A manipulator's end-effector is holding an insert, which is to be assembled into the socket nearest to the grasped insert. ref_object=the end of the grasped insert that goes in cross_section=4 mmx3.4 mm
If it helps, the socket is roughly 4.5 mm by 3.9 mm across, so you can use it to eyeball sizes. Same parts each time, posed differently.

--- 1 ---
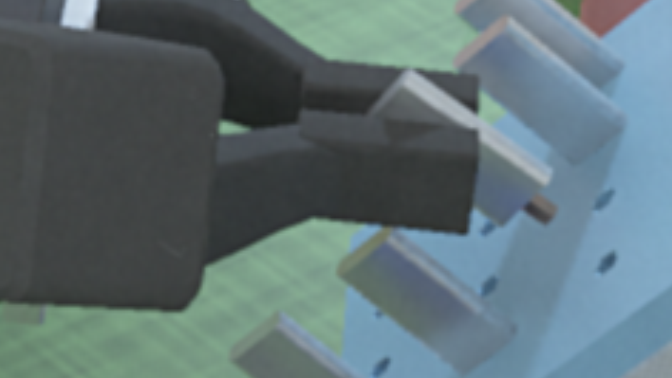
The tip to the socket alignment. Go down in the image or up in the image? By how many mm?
0 mm
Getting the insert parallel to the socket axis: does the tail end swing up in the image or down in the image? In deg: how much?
4 degrees up
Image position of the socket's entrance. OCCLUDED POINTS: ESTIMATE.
[606, 262]
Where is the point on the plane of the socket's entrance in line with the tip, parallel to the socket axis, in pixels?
[606, 262]
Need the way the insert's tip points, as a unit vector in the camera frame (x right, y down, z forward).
[0.82, 0.58, 0.01]

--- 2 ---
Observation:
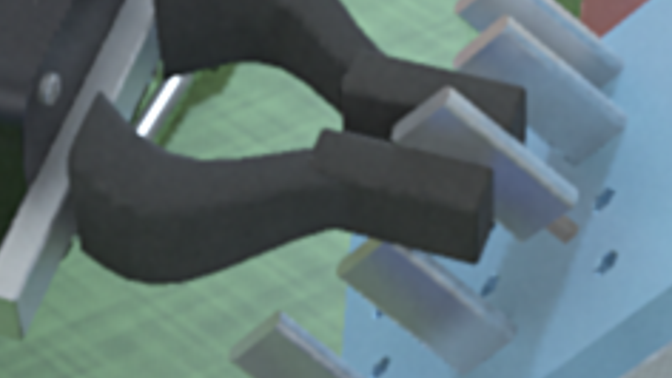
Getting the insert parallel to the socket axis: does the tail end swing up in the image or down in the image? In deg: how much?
0 degrees
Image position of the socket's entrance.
[606, 262]
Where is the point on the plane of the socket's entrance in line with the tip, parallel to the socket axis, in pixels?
[602, 260]
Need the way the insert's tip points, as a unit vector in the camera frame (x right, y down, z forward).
[0.78, 0.60, 0.17]

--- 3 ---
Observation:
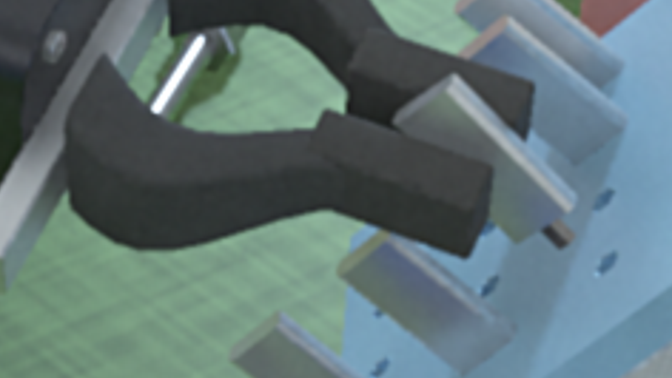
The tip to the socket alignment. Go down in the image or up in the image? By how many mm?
1 mm up
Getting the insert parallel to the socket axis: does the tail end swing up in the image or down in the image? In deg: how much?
6 degrees down
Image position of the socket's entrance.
[606, 262]
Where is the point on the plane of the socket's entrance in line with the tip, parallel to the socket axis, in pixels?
[611, 277]
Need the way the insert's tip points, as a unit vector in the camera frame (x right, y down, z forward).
[0.71, 0.70, 0.08]
